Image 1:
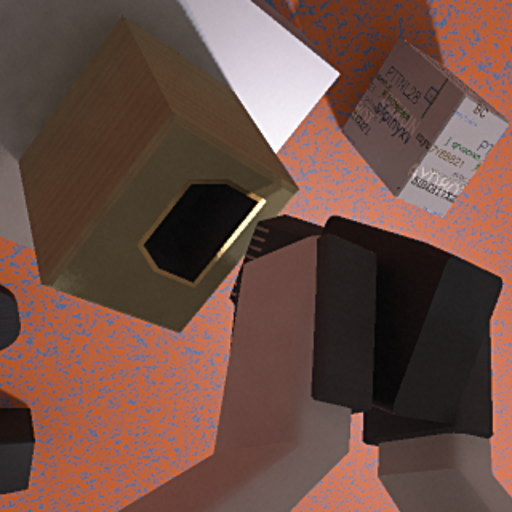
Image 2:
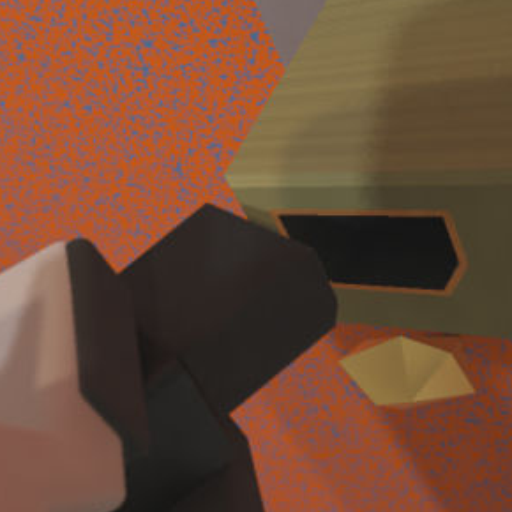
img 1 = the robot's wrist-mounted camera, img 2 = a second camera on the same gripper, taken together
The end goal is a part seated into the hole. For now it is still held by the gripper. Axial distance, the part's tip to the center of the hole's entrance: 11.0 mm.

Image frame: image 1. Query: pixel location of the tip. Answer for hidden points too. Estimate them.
[270, 268]
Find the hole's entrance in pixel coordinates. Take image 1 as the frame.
[197, 229]
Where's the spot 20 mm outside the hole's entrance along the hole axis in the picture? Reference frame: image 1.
[227, 295]
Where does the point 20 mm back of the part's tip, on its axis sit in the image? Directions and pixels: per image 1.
[341, 298]
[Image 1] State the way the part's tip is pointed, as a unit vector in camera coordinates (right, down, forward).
[-0.73, -0.27, 0.63]
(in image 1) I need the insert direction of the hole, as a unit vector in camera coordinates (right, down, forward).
[-0.46, -0.61, 0.65]
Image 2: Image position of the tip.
[278, 264]
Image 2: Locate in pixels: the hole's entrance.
[371, 252]
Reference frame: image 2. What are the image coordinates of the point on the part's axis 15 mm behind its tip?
[177, 346]
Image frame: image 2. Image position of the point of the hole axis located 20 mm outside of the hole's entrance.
[306, 382]
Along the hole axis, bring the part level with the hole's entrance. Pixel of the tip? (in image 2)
[315, 194]
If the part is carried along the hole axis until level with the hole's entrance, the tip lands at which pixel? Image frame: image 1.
[252, 235]
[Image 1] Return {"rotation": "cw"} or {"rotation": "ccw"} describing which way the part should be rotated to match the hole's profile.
{"rotation": "cw"}
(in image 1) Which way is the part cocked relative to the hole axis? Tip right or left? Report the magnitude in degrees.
Left, 23.0°
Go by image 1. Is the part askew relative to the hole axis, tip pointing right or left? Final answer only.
Left
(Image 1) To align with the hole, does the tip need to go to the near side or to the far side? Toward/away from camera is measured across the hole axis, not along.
Near side
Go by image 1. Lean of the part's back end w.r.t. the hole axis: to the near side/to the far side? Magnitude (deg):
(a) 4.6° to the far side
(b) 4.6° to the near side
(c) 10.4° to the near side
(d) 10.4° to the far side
c
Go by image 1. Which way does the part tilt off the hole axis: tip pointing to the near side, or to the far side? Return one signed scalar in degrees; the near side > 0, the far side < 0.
-10.4
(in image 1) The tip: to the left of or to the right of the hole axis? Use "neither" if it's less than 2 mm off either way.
Right
